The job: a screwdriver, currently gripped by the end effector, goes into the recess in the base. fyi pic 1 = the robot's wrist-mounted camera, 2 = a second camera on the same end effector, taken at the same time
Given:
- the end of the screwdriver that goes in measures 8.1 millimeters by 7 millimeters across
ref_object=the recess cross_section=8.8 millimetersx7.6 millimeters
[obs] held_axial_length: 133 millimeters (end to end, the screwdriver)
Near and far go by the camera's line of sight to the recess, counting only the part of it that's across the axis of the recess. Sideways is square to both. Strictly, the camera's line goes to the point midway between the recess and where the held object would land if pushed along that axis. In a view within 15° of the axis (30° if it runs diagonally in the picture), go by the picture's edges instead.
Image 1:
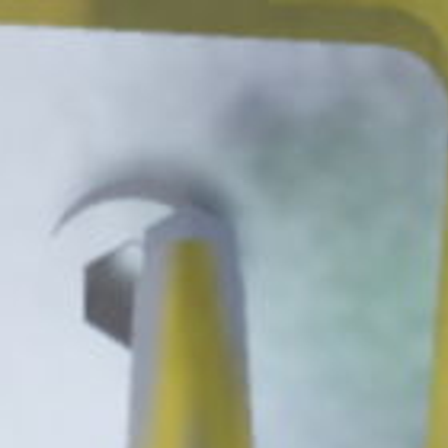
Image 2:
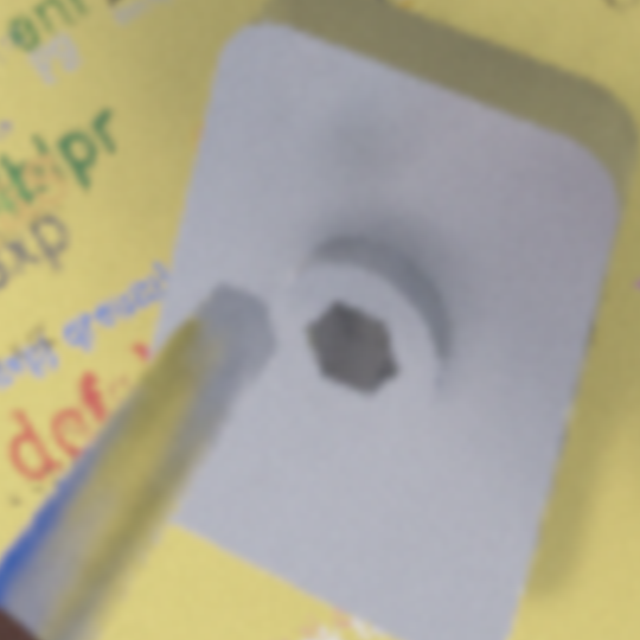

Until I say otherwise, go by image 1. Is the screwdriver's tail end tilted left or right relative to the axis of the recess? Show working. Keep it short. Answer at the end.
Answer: Tip at [190, 253]
30 mm back along its center line: [190, 384]
If it were straight, that would be at [152, 371]
The difference has a component of 39.6 px right
At about 15.04 px/mm, that's 39.6 / 15.04 = 2.6 mm
Its tail end leans asin(2.6 / 30) = 5° that way, so its tip points left
Final answer: Right
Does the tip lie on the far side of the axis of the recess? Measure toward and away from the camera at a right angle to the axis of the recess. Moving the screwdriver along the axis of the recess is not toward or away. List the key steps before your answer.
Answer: Image 1: tip at [190, 253], recess at [132, 296]
Image 2: tip at [236, 326], recess at [351, 350]
Let g be the gap along the axis, d the offset away from image 1's camera, and s the offset to the right in image 1
s ≈ 3.2 mm
In image 1 it looks -4.6 mm out along the axis: 0.29 g + 0.96 d - 0.02 s = -4.6
In image 2 it looks 4.3 mm out along the axis: 0.48 g + 0.06 d - 0.88 s = 4.3
Solving: g = 16.0 mm, d = -9.6 mm
Final answer: No
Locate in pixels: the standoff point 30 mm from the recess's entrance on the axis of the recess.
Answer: [90, 409]
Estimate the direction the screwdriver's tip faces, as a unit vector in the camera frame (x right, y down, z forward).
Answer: [0.00, -0.48, 0.87]
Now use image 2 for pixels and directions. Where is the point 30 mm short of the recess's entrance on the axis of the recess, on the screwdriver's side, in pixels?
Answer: [264, 506]
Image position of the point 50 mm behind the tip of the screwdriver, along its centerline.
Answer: [59, 582]
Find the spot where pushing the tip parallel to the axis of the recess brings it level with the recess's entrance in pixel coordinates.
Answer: [283, 257]
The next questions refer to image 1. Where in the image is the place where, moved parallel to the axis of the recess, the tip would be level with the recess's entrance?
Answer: [206, 201]
